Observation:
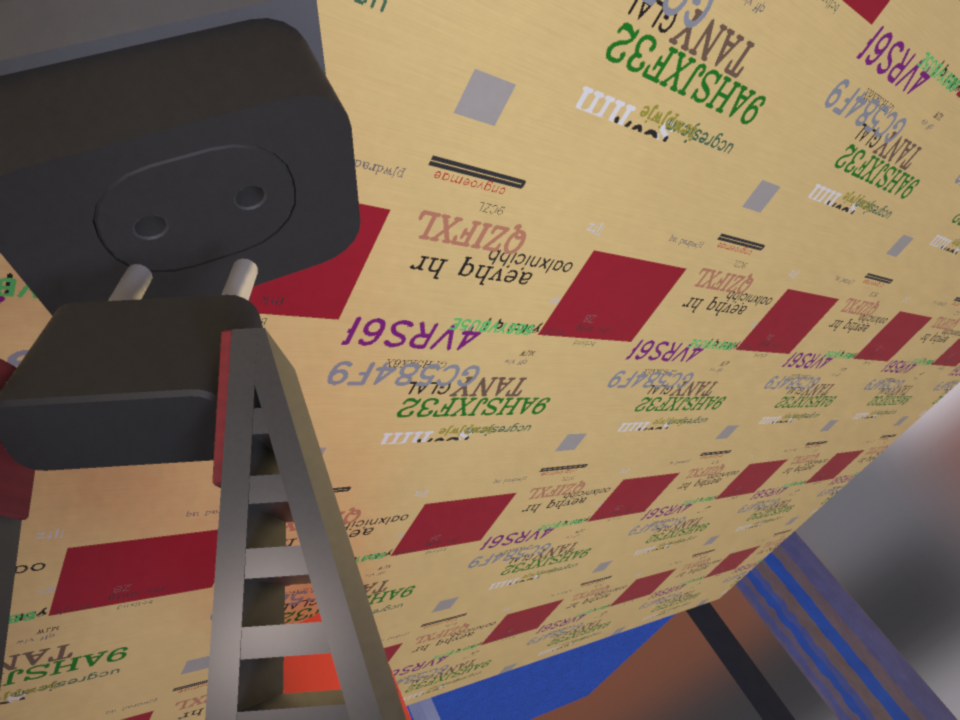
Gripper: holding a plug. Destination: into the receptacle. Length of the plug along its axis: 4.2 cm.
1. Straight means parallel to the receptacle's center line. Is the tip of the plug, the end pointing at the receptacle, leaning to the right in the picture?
Yes
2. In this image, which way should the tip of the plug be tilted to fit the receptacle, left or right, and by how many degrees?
Left, 23 degrees
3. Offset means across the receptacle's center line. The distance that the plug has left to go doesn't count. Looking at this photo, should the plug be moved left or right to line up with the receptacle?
It should be moved right.
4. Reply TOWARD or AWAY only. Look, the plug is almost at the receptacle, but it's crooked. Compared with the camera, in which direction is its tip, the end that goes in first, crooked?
AWAY
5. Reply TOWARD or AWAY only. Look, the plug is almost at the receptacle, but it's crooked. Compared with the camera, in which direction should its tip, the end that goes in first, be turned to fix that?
TOWARD
